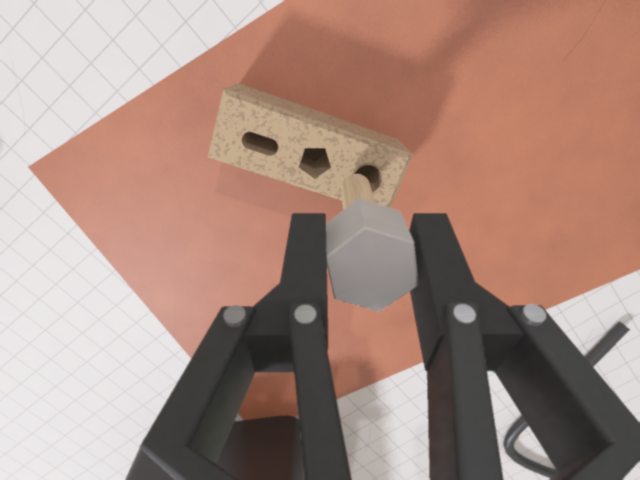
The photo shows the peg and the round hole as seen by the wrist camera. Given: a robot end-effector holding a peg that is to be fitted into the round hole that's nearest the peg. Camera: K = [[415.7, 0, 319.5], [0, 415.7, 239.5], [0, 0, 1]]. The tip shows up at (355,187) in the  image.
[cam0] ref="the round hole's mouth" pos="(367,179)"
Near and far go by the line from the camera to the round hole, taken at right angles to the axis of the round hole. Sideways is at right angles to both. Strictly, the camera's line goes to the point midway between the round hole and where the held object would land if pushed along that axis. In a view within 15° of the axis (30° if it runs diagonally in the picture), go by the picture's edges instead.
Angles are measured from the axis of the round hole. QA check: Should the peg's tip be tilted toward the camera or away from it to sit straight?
The tip should be tilted 1.7° away from the camera.
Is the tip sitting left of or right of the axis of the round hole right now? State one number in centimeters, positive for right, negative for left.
-0.6
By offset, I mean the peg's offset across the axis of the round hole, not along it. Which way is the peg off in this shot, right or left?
It's off to the left.
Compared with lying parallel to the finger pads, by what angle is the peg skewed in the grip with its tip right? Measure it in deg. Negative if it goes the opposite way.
+1.2
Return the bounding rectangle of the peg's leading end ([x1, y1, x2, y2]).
[343, 175, 367, 198]
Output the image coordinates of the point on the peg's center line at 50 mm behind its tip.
(366,242)
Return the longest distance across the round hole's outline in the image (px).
30 px
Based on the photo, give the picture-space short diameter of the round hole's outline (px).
28 px
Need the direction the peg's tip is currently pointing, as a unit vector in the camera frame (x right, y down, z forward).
[0.01, -0.44, 0.90]
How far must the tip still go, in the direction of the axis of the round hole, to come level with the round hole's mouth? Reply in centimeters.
0.8 cm
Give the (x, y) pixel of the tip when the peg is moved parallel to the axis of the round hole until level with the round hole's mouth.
(353,181)
